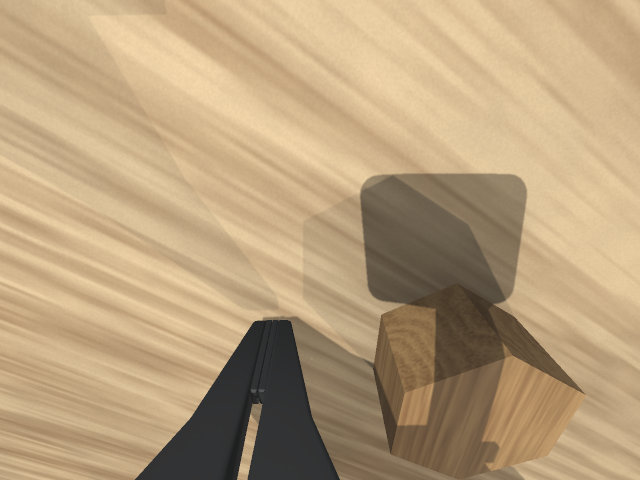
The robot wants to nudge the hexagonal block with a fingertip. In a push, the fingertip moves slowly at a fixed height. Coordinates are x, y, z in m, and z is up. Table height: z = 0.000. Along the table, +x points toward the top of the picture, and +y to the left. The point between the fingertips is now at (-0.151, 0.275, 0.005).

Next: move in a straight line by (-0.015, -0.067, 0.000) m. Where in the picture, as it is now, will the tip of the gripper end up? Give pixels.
(444, 354)

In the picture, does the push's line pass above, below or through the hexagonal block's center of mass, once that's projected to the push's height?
Through it

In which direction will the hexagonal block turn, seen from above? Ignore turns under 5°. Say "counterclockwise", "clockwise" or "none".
none

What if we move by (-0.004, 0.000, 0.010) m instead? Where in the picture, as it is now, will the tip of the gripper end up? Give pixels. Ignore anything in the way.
(270, 354)

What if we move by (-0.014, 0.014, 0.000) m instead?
(238, 352)

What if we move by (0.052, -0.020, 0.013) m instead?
(331, 202)

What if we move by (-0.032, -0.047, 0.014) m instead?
(399, 415)
